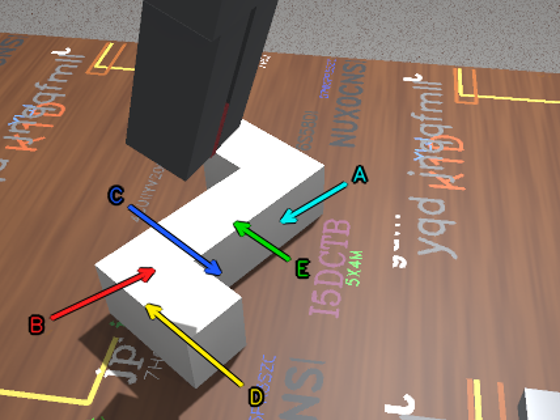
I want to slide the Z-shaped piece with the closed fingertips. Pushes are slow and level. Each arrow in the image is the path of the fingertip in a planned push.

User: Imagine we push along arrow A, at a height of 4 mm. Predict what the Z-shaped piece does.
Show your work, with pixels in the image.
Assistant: The push goes from (344, 184) to (283, 220).
In the image, it goes mostly left.
The center of mass is at (221, 236). Projected to the push's height, it's at (223, 252).
The push's line passes through the center of mass.
Pushing left, through the center of mass, slides it with almost no turn.
Answer: It slides along with almost no turn.
